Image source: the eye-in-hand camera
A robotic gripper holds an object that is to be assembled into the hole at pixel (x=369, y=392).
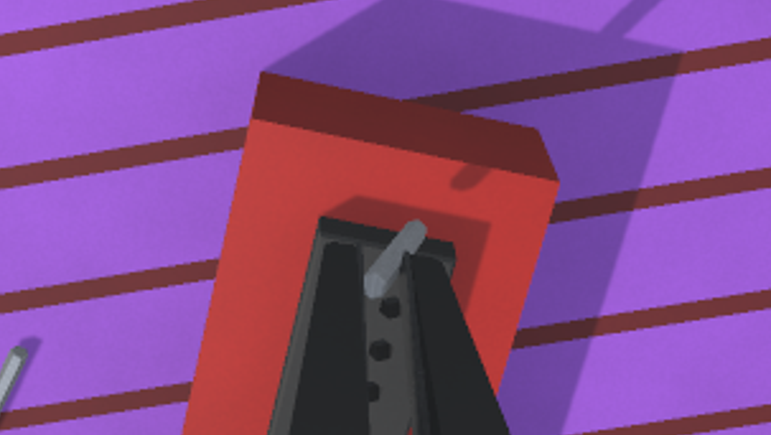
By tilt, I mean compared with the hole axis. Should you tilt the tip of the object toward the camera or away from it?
toward

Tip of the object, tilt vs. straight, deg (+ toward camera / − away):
-16°

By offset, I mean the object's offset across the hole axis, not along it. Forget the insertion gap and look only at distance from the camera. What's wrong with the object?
Too close to the camera.

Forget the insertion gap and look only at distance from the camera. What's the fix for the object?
Move it away from the camera.

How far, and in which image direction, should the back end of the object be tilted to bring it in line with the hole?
13° to the right

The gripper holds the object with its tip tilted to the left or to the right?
The tip is tilted to the right.

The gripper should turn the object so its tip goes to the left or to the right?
So the tip goes to the left.

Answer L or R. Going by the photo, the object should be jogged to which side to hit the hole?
L
